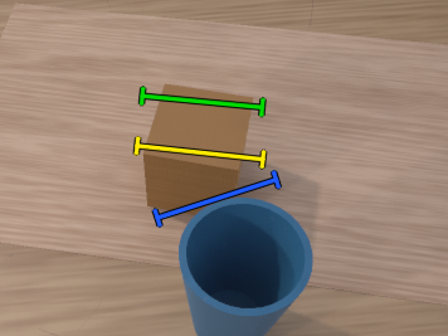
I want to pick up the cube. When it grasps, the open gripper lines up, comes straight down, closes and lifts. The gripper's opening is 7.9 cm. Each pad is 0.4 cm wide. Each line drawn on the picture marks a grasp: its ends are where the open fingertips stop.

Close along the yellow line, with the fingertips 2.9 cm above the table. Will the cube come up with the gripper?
Yes.
